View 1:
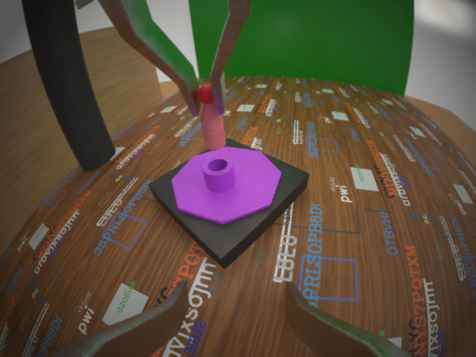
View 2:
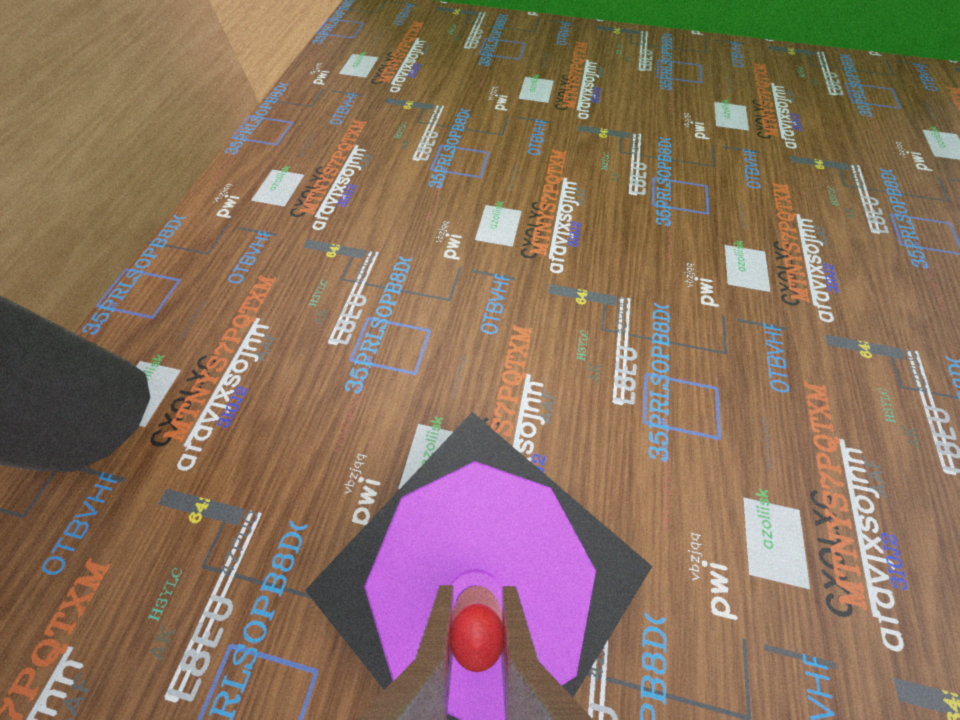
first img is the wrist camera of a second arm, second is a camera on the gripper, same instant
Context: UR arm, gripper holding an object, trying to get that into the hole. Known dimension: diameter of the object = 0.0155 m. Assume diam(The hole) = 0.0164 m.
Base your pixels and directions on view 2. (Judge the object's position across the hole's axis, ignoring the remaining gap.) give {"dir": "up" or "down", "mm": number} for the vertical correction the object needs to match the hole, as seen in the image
{"dir": "down", "mm": 2}

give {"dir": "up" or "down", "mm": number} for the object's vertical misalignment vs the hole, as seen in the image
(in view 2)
{"dir": "up", "mm": 2}

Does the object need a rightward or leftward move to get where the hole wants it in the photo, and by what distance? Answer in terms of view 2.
Leftward, 1 mm

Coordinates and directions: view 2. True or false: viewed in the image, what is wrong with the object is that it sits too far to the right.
True

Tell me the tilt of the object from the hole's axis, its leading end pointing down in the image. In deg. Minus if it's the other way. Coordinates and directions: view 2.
0.0
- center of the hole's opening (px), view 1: [217, 164]
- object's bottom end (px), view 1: [215, 145]
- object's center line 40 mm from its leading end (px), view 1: [207, 94]
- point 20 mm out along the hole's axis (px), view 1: [213, 143]
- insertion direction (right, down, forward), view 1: [0.08, 0.76, 0.65]
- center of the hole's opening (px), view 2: [475, 609]
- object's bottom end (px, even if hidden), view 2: [477, 611]
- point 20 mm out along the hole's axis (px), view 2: [474, 618]
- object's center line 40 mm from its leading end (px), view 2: [477, 636]
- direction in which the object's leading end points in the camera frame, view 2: [0.00, 0.44, 0.90]
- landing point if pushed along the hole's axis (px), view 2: [477, 604]
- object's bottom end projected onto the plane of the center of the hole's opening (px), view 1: [218, 163]
